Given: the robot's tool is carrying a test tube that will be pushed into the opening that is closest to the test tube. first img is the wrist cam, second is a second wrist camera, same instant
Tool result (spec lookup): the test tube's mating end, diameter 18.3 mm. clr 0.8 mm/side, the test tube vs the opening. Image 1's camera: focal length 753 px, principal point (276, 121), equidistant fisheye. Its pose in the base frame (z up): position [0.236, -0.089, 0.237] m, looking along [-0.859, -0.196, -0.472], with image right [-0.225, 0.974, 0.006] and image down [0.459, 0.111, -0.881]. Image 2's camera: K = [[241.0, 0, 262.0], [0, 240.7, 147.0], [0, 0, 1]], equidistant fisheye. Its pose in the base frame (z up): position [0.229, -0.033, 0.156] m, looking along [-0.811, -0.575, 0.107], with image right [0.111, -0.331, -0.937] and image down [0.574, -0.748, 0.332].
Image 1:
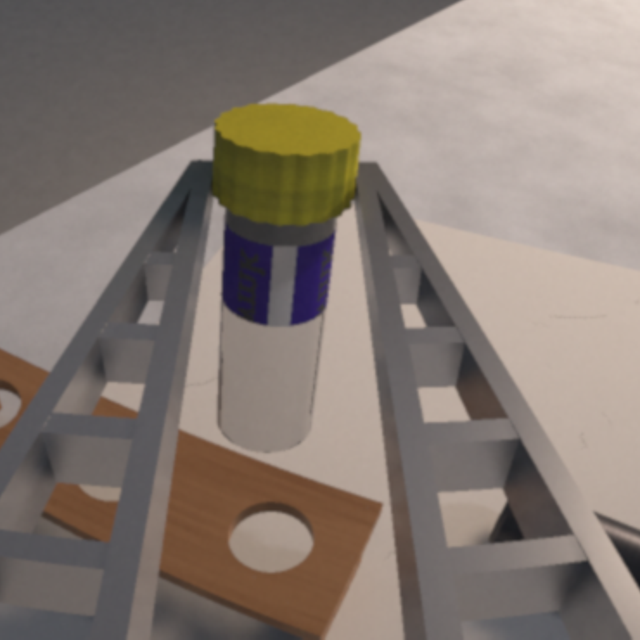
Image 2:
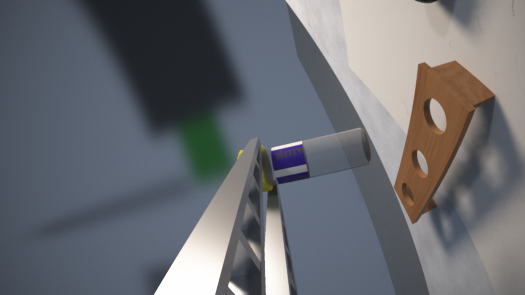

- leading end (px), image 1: (264, 423)
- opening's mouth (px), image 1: (271, 536)
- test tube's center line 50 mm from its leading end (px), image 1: (282, 191)
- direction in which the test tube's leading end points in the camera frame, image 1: [-0.07, 0.94, 0.34]
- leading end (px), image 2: (365, 145)
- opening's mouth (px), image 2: (434, 116)
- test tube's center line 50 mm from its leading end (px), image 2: (266, 167)
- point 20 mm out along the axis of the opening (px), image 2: (405, 128)
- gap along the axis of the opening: 43.6 mm
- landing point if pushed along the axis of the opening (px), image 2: (434, 118)
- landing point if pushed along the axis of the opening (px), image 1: (265, 534)
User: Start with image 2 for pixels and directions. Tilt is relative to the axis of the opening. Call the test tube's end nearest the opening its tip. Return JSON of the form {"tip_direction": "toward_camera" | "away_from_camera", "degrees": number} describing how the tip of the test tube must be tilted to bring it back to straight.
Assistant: {"tip_direction": "away_from_camera", "degrees": 5}
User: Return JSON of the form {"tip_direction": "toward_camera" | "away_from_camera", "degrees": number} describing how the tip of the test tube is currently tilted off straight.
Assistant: {"tip_direction": "toward_camera", "degrees": 5}
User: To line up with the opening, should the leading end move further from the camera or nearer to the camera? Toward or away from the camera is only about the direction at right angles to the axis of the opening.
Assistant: nearer
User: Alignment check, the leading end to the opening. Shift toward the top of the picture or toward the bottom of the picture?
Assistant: up
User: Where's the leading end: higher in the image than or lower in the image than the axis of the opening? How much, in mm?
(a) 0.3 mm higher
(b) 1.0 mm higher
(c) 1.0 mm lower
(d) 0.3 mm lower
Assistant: c
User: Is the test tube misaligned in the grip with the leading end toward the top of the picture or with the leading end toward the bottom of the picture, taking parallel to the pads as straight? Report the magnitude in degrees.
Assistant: down, 3°
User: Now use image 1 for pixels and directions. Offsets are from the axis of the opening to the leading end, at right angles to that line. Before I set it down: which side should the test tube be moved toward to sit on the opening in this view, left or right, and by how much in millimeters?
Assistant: Right, 1.3 millimeters
